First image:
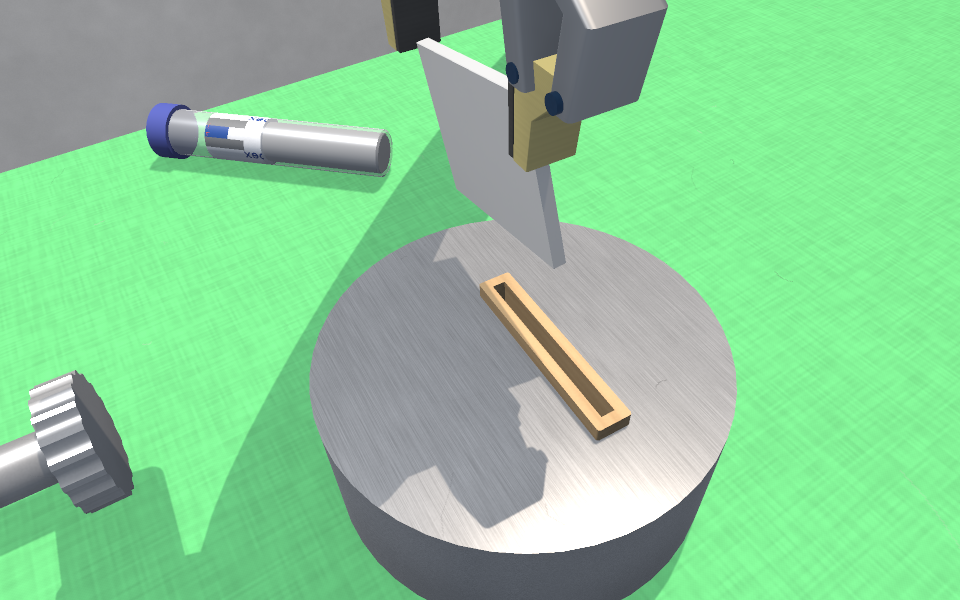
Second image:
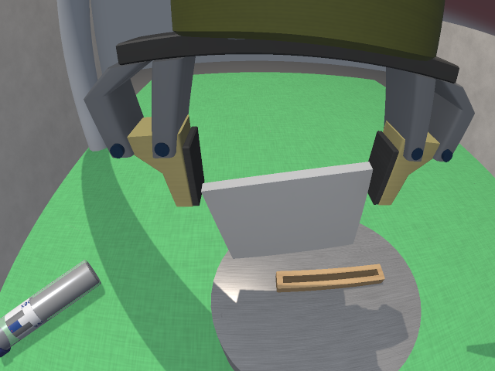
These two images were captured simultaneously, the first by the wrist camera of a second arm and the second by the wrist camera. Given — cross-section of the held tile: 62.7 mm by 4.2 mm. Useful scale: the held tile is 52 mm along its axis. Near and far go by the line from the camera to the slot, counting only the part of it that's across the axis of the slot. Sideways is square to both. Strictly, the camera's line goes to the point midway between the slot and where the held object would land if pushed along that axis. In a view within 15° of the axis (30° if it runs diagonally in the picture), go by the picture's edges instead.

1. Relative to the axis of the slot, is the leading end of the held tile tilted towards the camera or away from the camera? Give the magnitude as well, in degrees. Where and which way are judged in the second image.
10° away

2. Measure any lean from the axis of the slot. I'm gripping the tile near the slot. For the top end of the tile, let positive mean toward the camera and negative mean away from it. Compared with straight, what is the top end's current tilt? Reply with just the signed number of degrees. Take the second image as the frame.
10

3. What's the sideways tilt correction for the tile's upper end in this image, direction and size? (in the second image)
Right, 6°

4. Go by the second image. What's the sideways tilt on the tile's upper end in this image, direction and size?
Left, 6°
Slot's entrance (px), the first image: (548, 342)
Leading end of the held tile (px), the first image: (505, 222)
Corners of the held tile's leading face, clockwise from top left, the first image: (456, 189), (466, 184), (566, 263), (553, 269)
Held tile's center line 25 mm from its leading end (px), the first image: (489, 152)
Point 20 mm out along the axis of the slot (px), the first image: (551, 299)
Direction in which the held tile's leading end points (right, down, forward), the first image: [0.21, 0.75, 0.63]
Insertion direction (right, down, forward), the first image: [0.03, 0.70, 0.71]
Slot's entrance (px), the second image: (333, 276)
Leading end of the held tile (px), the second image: (293, 249)
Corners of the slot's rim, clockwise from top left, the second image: (282, 276), (376, 268), (378, 275), (283, 283)
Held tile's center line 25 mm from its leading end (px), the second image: (291, 221)
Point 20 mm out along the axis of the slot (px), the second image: (342, 258)
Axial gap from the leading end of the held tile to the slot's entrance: 28.7 mm
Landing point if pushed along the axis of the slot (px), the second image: (286, 277)
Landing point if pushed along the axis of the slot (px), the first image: (506, 286)

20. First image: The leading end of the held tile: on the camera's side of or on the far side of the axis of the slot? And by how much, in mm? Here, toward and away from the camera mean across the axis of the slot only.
25.4 mm to the far side
